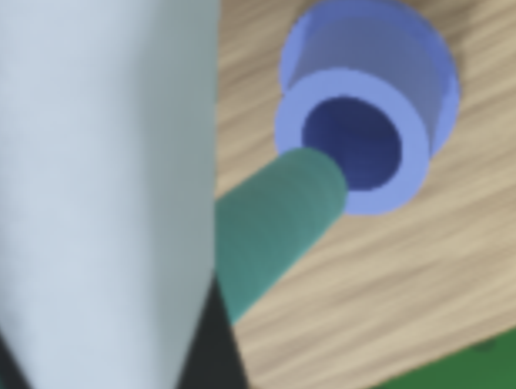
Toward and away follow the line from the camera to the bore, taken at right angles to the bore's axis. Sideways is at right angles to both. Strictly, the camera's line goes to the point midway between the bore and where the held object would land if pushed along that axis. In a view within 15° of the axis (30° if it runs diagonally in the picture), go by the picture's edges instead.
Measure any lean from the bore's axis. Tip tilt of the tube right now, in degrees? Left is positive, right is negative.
-8°
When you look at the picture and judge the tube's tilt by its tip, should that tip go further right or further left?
The tip should go further left.
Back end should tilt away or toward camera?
away
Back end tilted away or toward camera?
toward
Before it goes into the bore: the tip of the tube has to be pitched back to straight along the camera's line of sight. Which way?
Toward the lens
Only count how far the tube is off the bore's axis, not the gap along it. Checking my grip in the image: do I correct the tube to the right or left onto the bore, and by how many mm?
Right, 3 mm
